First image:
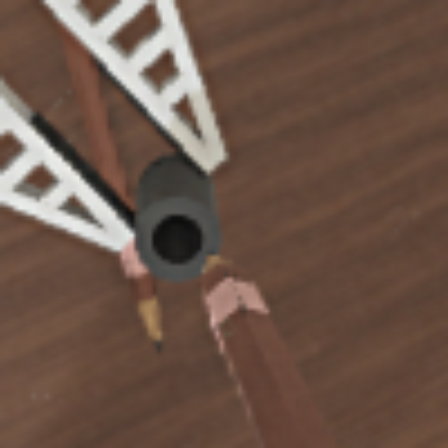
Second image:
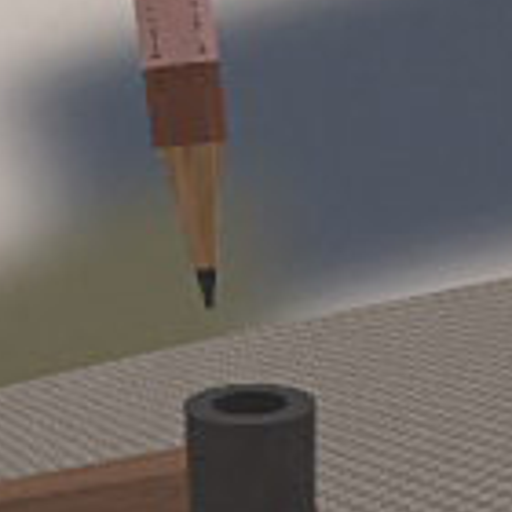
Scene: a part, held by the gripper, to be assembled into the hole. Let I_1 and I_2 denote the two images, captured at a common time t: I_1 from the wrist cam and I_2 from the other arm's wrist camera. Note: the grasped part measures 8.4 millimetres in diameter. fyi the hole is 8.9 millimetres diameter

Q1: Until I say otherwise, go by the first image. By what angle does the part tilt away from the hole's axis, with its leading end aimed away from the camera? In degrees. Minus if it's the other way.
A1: 0
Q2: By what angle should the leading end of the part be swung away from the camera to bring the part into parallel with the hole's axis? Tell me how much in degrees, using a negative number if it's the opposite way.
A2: 0
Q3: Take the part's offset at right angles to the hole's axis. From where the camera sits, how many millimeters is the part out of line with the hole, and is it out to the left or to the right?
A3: 5.3 mm, to the right
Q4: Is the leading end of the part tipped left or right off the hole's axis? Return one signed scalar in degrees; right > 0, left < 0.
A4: -5
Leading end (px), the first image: (210, 254)
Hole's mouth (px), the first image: (177, 239)
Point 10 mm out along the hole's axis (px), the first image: (177, 255)
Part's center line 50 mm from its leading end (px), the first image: (254, 353)
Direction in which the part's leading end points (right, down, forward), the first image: [-0.10, -0.39, 0.92]
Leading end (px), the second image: (209, 308)
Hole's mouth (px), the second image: (249, 402)
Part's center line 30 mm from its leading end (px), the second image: (177, 45)
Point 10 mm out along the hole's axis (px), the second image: (247, 317)
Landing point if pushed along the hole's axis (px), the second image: (213, 395)
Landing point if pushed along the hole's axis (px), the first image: (208, 238)
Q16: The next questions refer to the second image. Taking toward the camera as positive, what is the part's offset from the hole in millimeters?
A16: -3.3 mm
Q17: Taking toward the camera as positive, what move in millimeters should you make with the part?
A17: 3.3 mm
